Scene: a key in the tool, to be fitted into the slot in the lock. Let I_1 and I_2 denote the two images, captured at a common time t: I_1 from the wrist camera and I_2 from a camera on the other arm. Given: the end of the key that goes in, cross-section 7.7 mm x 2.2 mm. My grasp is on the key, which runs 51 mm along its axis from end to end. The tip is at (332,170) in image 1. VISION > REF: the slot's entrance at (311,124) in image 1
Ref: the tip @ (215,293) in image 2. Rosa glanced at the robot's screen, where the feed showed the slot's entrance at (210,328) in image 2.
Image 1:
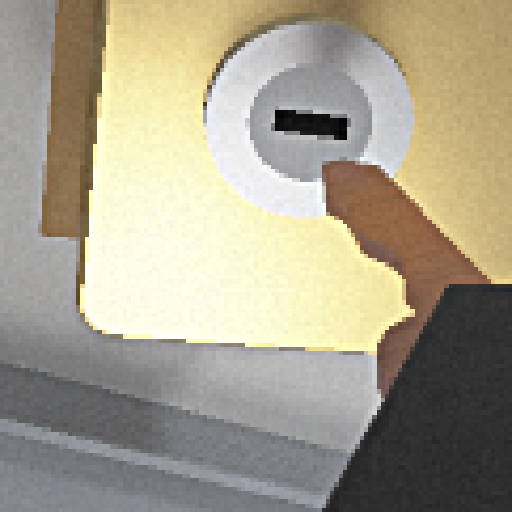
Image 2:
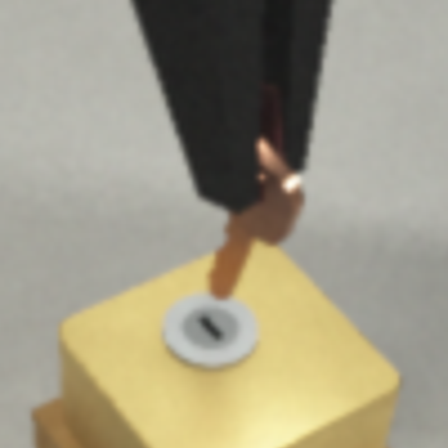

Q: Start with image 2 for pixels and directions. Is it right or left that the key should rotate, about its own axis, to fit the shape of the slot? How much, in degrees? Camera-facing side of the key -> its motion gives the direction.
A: 13° left
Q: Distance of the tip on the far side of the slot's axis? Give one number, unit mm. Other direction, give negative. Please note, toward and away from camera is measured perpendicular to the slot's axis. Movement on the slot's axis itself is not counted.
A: -1
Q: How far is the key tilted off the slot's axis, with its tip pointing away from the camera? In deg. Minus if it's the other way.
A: 12
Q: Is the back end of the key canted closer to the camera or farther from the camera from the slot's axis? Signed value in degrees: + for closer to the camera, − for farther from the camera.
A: 12
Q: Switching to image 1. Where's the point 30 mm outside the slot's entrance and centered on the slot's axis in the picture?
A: (351,249)
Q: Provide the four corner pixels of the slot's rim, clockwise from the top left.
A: (276,108), (349,117), (345,139), (272,130)
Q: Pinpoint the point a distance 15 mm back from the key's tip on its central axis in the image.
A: (392,236)
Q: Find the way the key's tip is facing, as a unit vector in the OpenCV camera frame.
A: [-0.48, -0.51, 0.71]
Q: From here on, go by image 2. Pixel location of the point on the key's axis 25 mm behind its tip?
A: (238,232)
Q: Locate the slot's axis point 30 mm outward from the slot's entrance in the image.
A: (217,235)
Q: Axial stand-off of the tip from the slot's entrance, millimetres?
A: 12 mm
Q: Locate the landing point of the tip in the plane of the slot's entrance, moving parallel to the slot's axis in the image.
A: (212,329)
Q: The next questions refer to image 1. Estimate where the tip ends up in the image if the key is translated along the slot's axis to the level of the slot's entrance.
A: (317,124)
